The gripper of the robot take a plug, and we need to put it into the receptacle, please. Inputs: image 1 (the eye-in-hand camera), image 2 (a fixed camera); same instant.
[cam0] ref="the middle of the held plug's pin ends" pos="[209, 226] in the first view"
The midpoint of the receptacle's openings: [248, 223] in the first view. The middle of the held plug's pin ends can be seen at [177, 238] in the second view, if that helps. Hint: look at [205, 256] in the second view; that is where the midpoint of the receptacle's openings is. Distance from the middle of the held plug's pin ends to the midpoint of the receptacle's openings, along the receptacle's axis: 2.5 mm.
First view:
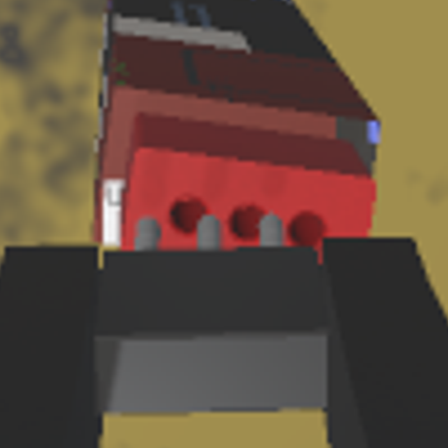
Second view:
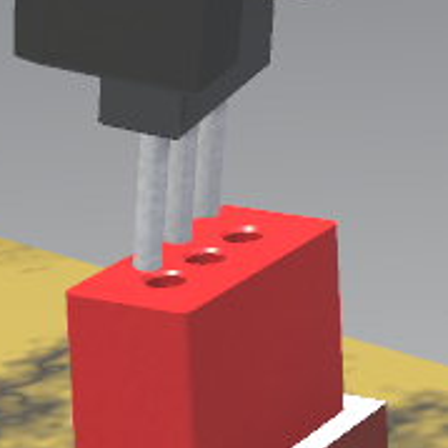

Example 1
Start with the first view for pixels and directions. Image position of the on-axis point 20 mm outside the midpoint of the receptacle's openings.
[268, 295]

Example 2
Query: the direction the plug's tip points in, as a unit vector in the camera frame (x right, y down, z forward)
[-0.02, -0.25, 0.97]

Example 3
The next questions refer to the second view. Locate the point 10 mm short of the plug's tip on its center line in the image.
[185, 107]

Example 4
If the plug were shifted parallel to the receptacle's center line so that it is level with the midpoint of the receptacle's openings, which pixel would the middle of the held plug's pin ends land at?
[178, 271]

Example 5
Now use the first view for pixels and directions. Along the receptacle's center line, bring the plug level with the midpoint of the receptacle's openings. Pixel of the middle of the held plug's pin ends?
[208, 218]

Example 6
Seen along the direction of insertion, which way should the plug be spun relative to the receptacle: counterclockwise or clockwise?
It should be spun clockwise.

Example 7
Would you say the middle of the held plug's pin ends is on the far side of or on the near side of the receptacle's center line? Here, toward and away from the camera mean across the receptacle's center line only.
Near side

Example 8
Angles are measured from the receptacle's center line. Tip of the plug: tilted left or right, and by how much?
Right by 4°

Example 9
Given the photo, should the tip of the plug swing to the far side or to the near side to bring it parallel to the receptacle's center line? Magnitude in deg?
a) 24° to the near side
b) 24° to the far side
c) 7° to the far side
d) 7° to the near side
c

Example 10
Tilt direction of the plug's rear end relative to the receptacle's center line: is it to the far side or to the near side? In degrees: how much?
Far side, 7°

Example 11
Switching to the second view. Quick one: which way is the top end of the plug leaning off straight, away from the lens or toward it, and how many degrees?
Toward the lens, 6°

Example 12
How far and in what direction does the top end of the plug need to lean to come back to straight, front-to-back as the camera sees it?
6° away from the camera
